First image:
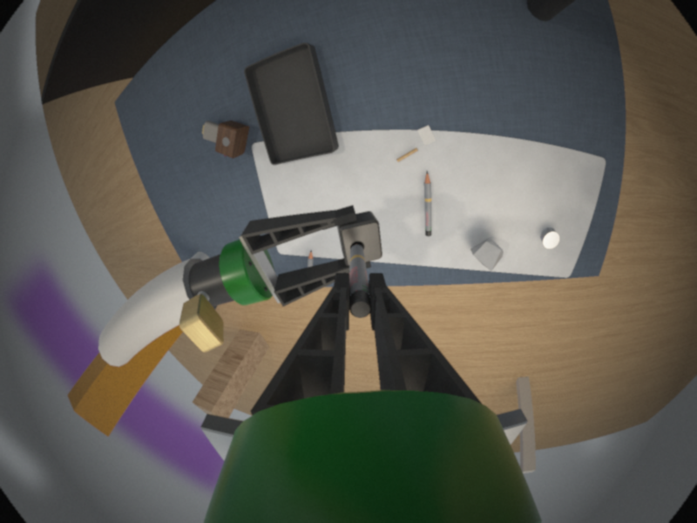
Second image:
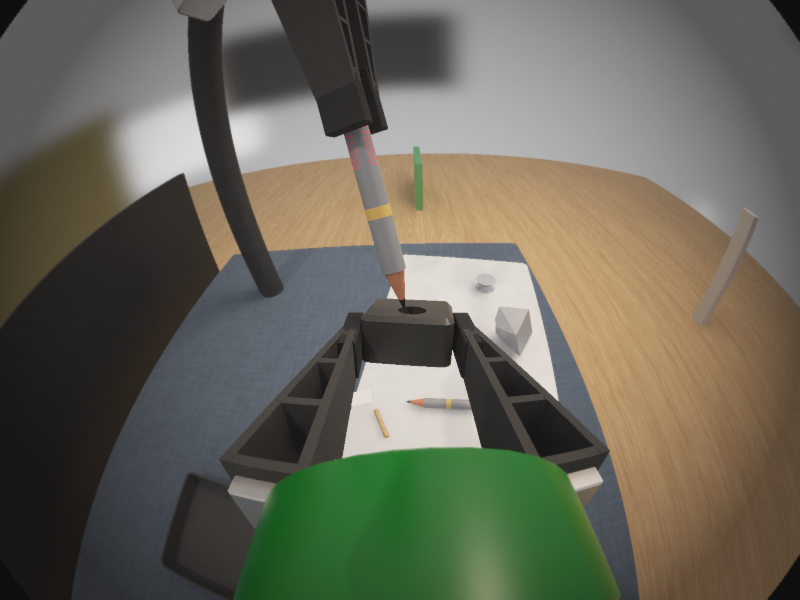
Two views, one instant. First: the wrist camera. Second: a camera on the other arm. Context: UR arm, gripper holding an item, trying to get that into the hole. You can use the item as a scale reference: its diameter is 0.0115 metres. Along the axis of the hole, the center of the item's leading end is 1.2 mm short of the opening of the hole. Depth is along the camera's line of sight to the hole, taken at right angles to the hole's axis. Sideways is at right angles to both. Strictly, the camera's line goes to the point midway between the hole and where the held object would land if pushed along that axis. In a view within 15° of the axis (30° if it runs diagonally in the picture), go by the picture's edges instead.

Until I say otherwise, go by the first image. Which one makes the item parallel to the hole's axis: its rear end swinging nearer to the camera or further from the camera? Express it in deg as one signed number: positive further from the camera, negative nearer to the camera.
16

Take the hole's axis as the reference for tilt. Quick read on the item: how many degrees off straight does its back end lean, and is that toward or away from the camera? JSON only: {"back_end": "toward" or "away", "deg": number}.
{"back_end": "toward", "deg": 16}

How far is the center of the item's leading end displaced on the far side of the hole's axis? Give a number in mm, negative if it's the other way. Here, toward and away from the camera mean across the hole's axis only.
-4.0

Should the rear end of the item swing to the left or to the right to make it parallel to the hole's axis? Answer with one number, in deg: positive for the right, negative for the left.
5
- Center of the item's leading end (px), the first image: (356,244)
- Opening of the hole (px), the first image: (357,247)
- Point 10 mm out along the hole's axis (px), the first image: (359,252)
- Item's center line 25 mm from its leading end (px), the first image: (357,253)
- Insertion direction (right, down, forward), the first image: [-0.17, -0.53, 0.83]
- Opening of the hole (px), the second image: (412,310)
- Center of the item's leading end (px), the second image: (404,307)
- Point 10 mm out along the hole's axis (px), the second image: (412,290)
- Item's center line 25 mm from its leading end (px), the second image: (391,259)
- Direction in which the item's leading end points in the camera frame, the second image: [0.25, 0.91, 0.34]
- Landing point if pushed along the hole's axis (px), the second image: (404,310)
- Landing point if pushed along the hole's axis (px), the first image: (356,244)

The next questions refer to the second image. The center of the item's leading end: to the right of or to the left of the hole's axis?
Left

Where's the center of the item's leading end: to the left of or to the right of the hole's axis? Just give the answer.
Left
